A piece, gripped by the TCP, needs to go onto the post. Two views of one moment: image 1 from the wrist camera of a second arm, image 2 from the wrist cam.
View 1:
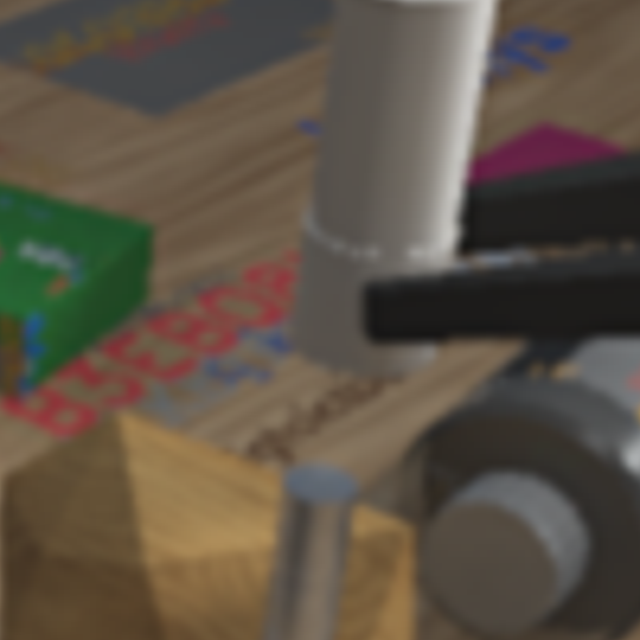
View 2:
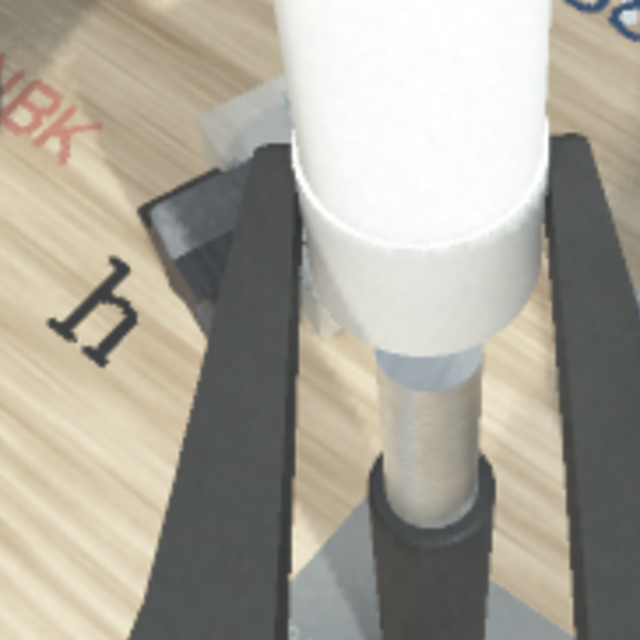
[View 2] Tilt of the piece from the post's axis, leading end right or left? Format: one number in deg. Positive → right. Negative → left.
1

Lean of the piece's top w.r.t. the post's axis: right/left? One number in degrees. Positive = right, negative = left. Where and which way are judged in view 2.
-1

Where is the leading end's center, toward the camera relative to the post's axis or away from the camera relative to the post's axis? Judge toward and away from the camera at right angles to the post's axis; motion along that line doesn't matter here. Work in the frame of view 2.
toward

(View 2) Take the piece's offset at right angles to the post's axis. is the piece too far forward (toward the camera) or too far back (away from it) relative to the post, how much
too far forward, 2.6 mm

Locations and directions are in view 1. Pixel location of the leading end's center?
(361, 344)

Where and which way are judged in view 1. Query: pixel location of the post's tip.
(319, 483)

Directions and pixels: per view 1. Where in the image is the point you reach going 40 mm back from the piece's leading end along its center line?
(411, 23)

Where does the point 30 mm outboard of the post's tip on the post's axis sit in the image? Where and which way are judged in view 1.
(351, 266)

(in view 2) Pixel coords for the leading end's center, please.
(425, 254)

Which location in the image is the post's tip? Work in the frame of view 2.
(429, 342)

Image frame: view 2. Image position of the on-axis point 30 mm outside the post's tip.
(424, 152)

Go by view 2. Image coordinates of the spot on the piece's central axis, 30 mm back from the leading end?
(413, 11)

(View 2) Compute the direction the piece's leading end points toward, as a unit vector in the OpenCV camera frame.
[0.13, 0.62, 0.77]

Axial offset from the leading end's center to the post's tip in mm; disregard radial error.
19.8 mm

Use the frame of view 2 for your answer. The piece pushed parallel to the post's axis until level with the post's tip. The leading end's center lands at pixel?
(428, 369)

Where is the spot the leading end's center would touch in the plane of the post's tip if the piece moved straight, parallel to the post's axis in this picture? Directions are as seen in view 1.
(340, 484)

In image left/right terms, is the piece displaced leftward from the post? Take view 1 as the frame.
No

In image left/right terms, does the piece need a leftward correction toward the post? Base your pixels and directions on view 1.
Yes
